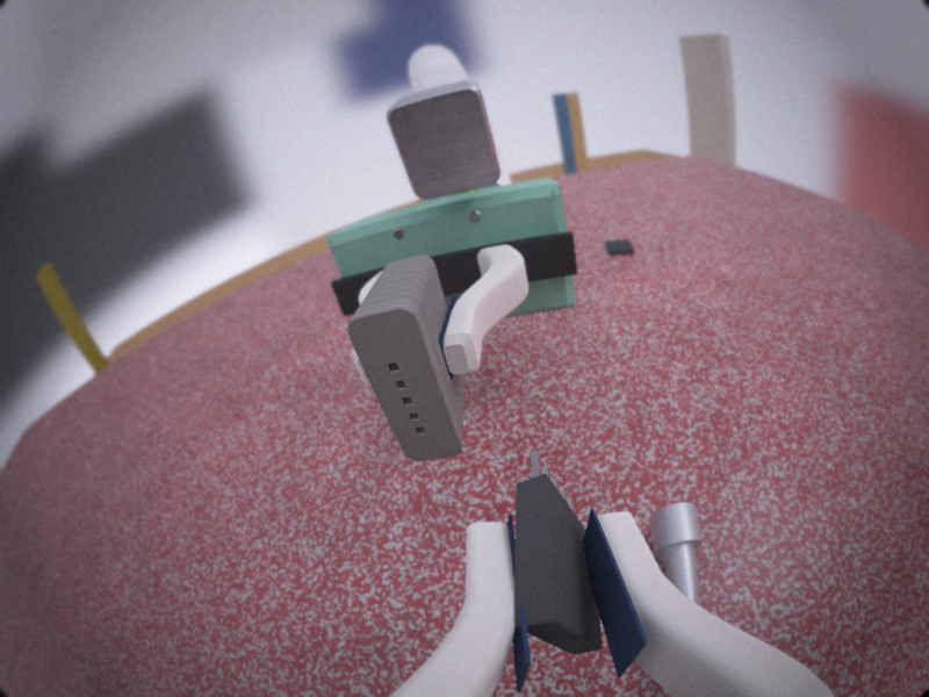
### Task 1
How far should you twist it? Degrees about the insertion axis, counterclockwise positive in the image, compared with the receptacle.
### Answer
-19
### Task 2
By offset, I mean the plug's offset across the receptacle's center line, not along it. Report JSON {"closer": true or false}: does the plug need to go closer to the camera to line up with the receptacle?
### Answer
{"closer": true}
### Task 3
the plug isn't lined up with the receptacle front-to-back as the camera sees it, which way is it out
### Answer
back, away from the camera
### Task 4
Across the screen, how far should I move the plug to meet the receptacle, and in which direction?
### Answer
33.6 mm to the left
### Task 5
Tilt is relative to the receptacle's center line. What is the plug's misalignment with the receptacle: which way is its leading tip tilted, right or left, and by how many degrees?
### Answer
Right, 5 degrees
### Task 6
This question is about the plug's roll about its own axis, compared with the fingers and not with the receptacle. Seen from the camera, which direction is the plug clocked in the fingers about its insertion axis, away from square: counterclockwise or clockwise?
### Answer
counterclockwise
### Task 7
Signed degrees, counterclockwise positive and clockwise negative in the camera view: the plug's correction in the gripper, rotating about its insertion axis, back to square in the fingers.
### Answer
-31°
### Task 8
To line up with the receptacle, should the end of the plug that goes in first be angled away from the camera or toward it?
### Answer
toward
